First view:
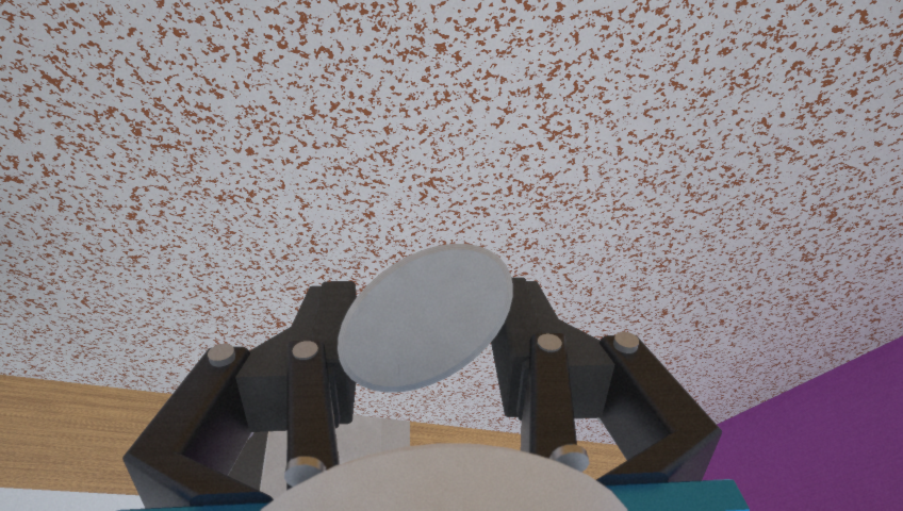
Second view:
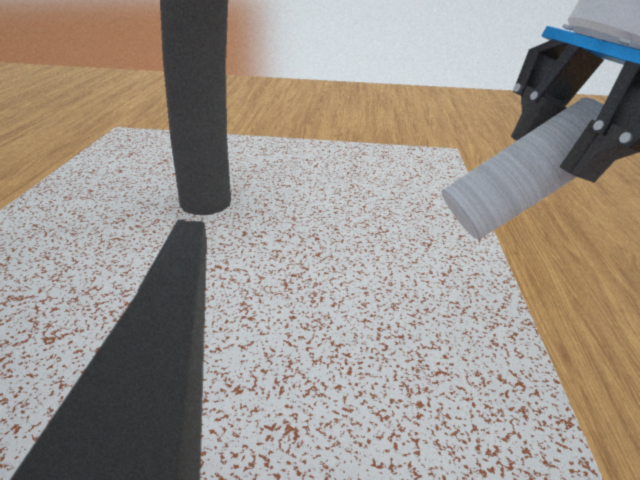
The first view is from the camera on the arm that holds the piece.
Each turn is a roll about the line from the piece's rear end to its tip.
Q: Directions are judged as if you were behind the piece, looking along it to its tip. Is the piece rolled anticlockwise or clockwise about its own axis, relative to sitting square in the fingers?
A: anticlockwise
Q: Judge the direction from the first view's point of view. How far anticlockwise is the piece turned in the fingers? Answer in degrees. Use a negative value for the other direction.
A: 31.8
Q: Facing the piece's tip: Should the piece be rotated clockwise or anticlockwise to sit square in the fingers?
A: anticlockwise
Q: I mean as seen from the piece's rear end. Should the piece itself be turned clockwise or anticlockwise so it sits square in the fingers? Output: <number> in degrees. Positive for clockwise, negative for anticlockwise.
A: 31.8
